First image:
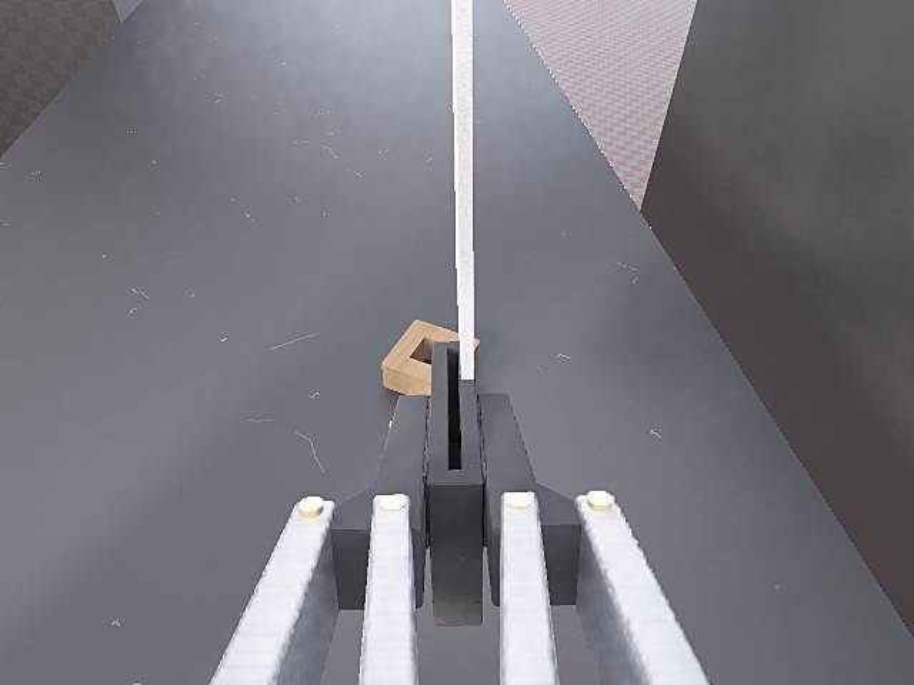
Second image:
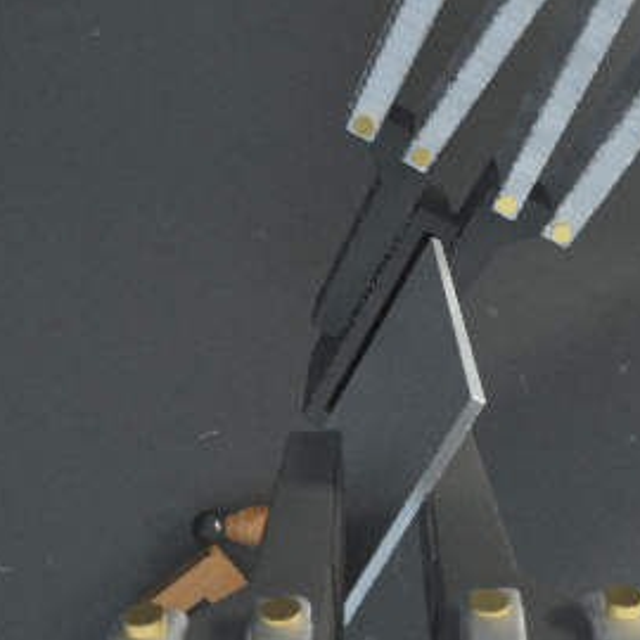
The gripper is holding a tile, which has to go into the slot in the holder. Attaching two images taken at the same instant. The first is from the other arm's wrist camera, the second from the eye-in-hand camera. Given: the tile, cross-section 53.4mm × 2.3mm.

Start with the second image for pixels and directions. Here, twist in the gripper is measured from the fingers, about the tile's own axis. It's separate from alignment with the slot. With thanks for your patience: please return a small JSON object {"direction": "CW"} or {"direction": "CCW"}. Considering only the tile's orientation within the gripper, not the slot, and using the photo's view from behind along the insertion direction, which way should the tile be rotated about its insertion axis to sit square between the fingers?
{"direction": "CCW"}
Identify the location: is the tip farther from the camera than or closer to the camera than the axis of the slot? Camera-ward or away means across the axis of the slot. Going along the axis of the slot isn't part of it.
Closer
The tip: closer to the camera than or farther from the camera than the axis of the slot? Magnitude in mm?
5 mm closer
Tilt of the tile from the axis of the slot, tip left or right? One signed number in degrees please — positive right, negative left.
-0.2
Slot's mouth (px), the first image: (453, 399)
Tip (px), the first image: (463, 318)
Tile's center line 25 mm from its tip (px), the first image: (462, 208)
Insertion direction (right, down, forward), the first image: [0.01, 0.88, 0.47]
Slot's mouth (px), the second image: (377, 326)
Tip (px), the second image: (378, 340)
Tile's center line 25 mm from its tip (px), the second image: (379, 383)
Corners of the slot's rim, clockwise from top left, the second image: (424, 229), (436, 235), (333, 416), (322, 411)
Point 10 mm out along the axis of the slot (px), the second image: (378, 340)
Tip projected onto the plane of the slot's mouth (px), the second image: (377, 306)
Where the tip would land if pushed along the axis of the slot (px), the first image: (464, 409)
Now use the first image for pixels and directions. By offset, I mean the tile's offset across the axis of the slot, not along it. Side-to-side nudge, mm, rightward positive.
-3 mm
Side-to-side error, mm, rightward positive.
3 mm
